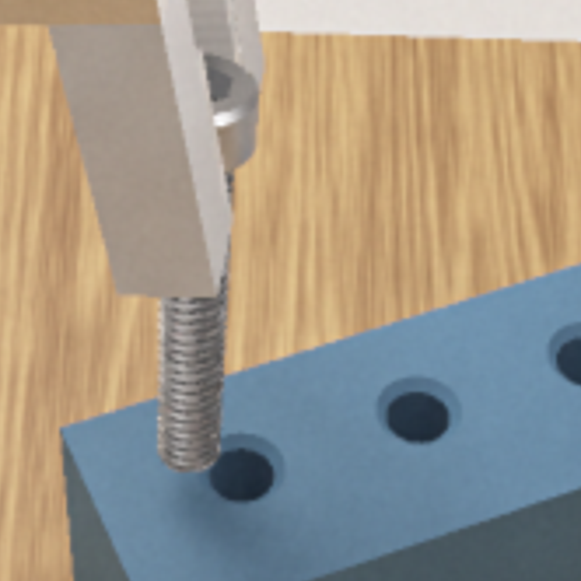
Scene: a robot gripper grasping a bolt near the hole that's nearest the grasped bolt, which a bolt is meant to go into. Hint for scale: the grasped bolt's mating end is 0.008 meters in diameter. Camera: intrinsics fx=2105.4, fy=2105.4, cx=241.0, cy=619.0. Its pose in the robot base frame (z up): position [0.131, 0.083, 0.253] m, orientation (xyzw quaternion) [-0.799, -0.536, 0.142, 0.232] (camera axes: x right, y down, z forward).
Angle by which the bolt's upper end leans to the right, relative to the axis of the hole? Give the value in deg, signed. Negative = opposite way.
1
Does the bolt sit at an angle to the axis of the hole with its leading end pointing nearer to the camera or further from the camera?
Nearer
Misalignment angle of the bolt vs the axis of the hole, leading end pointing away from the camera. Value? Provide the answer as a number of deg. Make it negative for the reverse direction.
-9
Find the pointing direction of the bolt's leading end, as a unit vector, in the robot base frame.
[0.13, -0.08, -0.99]
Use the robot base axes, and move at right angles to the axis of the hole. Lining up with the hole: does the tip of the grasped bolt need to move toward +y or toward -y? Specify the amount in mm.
7 mm +y
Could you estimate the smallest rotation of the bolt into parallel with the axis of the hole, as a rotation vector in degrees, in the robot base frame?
[5, 8, 0]
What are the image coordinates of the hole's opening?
(241, 468)
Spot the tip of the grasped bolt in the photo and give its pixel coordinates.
(188, 452)
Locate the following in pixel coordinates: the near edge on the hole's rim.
(241, 495)
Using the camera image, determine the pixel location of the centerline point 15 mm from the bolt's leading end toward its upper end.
(191, 362)
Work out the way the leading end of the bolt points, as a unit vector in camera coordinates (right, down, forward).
[-0.04, 0.65, 0.76]
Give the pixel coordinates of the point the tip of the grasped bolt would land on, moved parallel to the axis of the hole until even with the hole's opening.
(188, 475)
